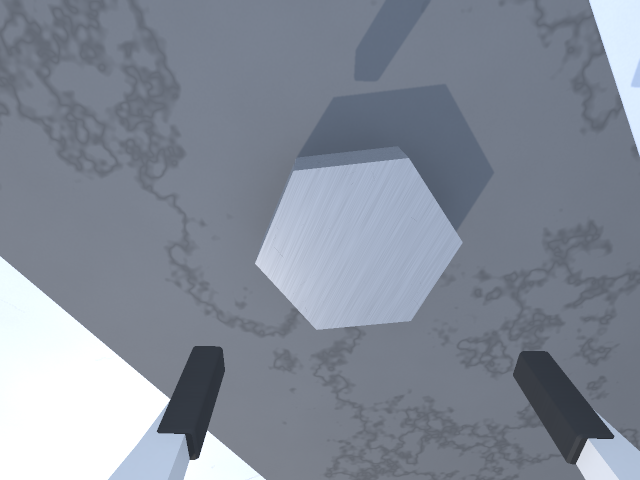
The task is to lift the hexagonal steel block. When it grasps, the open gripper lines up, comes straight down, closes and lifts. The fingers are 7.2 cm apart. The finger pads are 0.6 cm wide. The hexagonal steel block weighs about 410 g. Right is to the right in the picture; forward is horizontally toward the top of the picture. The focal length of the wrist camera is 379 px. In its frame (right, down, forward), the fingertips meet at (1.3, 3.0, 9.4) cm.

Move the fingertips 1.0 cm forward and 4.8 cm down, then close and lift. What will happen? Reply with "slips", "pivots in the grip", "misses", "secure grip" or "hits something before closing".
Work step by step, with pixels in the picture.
Open fingertips: (251, 239) and (456, 243)
Their height above the table: 0.9 cm
Way in: clear.
The fingers overlap it by 0.8 cm from their tips.
Width at the pads: 6.6 cm
Once gripped, the pads press on it about 20° from head-on.
Weight: about 410 g
Center of mass: (355, 241), 0.2 cm horizontally from the middle of where it's gripped
The pads can hold that.
Answer: secure grip

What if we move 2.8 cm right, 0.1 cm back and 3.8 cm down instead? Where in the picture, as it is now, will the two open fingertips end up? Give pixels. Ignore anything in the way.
(332, 280) and (543, 284)

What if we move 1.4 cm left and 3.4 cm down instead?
(205, 285) and (425, 289)
